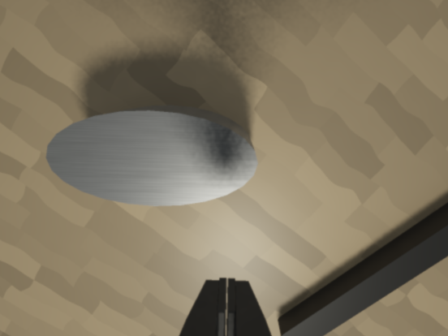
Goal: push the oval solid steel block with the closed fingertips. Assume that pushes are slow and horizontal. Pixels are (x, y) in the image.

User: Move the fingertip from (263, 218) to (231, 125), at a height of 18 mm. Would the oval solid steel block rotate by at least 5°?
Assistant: Yes
